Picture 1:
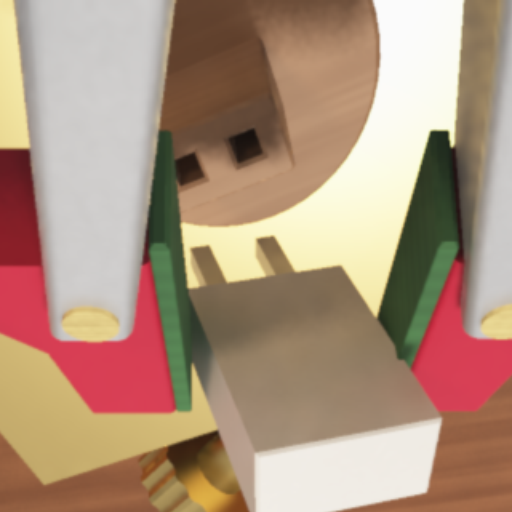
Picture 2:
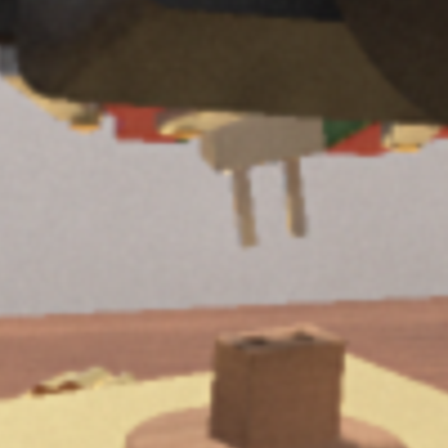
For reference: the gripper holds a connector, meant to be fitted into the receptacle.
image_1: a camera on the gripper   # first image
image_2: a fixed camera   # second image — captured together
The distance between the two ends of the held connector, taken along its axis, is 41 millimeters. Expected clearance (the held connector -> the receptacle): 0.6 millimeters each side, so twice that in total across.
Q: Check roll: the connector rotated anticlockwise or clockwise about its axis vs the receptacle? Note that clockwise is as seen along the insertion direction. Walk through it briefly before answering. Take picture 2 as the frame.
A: Across its tip, its midline runs from (240, 246) to (305, 233)
Matched to the receptacle, that would run from (245, 249) to (300, 230)
So it's rolled about 20° clockwise
Final answer: Clockwise
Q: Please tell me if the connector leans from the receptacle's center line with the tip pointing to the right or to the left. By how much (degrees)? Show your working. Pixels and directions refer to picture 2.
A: Tip at (273, 239)
10 mm back along its center line: (265, 178)
If it were straight, that would be at (277, 176)
The difference has a component of 11.2 px to the left
At about 6.63 px/mm, that's 11.2 / 6.63 = 1.7 mm
Its back end leans asin(1.7 / 10) = 10° that way, so its tip points to the right
Final answer: Right, 10 deg
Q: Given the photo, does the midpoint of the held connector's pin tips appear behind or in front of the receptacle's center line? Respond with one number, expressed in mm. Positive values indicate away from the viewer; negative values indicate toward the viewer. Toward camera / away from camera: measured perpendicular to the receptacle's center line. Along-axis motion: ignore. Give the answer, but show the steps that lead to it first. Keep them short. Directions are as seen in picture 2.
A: Picture 2: tip at (273, 239), receptacle at (280, 336)
Picture 1: tip at (232, 250), receptacle at (216, 159)
Let g be the gap along the axis, d the offset away from picture 2's camera, and s the offset to the right in picture 2
s ≈ -2.2 mm
In picture 2 it looks 14.8 mm out along the axis: 0.97 g + 0.25 d = 14.8
In picture 1 it looks 9.9 mm out along the axis: 0.46 g + 0.83 d - 0.32 s = 9.9
Solving: g = 14.5 mm, d = 3.1 mm
Final answer: 3.1
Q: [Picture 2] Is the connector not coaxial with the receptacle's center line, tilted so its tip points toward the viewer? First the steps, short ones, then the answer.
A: If it were straight, the connector would be seen about 77° from end-on
It's seen about 70° from end-on
Its back end leans 77 - 70 = 7° toward the viewer, so its tip points away from the viewer
Final answer: No
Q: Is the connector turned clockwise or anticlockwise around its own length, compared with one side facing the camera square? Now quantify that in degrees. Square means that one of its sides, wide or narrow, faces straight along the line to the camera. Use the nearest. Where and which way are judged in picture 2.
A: Hard to tell from this view: probably between 6 deg anticlockwise and 37 deg anticlockwise. A closer look or another angle would help.
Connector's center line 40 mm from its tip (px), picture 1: (343, 468)
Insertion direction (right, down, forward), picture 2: [-0.10, 0.97, 0.21]
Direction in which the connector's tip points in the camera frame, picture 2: [0.05, 0.94, 0.35]
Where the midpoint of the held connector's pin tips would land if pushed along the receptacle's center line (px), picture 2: (266, 331)
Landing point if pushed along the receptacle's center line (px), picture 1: (226, 187)
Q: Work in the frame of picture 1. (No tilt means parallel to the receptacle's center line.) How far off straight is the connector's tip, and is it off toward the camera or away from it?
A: 3°, away from the camera
